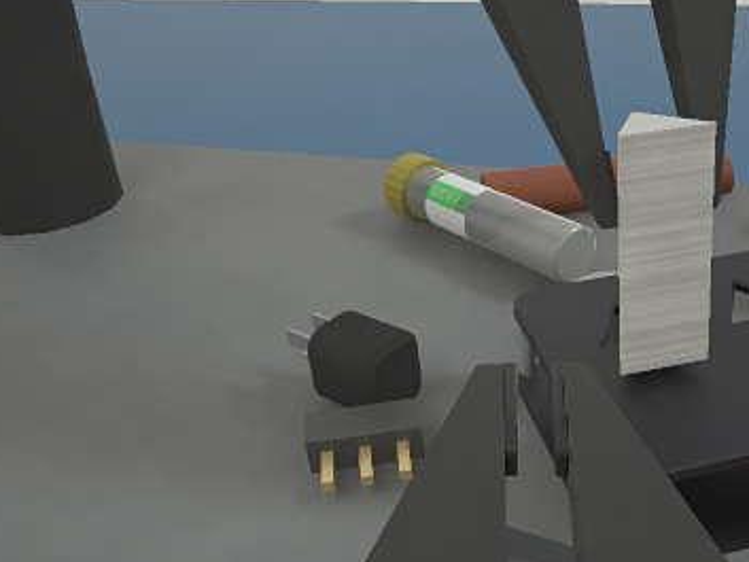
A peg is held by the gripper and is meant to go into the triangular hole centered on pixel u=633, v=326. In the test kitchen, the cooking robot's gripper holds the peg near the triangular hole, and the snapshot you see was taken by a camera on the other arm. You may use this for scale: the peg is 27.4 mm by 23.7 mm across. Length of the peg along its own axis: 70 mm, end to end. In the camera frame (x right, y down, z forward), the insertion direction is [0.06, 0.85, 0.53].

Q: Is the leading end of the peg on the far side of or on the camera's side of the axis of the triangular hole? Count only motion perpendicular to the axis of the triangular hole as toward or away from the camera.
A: camera's side
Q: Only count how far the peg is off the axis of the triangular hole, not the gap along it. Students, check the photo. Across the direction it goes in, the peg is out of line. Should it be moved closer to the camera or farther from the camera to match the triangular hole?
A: Farther
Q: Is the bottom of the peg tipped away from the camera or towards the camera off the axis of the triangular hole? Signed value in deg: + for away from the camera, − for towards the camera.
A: -6
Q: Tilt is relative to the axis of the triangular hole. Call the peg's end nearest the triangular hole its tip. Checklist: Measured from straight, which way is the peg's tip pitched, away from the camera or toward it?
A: The tip is pitched 6° toward the camera.
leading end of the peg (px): (653, 355)
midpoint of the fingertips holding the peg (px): (660, 218)
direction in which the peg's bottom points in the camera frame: [0.07, 0.90, 0.44]
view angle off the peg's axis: 63°
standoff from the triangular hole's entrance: 3.1 mm
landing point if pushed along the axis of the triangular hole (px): (653, 363)
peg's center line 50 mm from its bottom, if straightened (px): (659, 200)
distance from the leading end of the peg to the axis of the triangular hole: 22.3 mm
